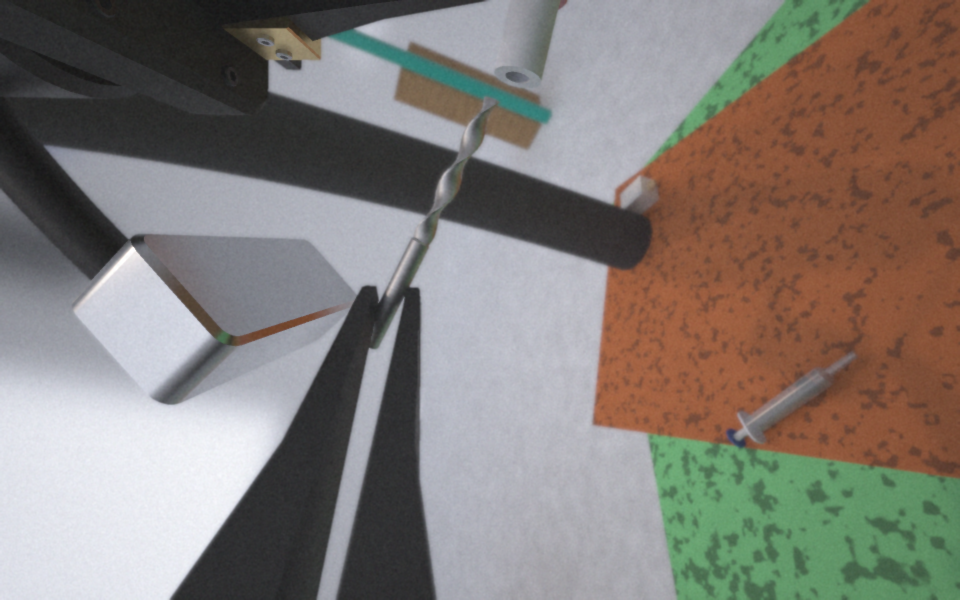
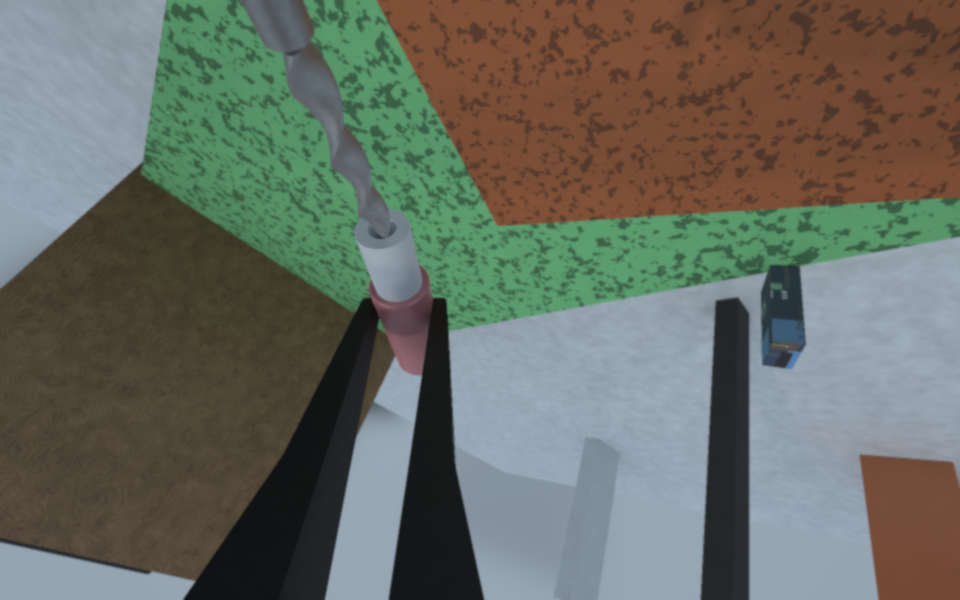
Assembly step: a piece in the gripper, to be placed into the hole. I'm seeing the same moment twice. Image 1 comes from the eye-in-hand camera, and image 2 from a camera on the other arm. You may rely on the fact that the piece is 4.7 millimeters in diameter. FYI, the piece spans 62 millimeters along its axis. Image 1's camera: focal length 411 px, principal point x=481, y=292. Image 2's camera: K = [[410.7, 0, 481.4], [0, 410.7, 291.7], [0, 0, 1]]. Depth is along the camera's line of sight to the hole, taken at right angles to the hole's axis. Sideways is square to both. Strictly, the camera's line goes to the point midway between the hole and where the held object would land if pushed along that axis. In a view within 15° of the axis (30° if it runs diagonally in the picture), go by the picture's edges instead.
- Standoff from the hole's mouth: 4.9 mm
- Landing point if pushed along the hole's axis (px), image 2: x=386, y=246
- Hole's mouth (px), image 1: x=517, y=77
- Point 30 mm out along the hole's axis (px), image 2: x=329, y=58
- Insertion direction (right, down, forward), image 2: [0.02, 0.58, 0.81]
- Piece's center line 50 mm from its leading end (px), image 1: x=390, y=301
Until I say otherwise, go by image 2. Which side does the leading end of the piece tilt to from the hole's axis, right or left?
Right
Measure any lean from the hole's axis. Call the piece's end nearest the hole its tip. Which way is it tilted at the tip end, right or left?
right
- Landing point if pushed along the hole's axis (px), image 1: x=497, y=76
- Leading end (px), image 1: x=491, y=99
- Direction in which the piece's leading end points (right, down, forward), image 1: [0.47, -0.87, -0.14]
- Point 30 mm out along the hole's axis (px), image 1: x=485, y=218
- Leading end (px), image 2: x=380, y=226
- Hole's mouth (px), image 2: x=382, y=228
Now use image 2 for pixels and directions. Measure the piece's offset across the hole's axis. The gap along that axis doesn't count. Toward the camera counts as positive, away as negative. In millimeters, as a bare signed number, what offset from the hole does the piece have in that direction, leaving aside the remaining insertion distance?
4.7
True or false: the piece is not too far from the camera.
True
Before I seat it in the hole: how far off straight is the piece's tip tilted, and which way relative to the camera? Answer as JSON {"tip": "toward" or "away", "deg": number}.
{"tip": "away", "deg": 14.6}
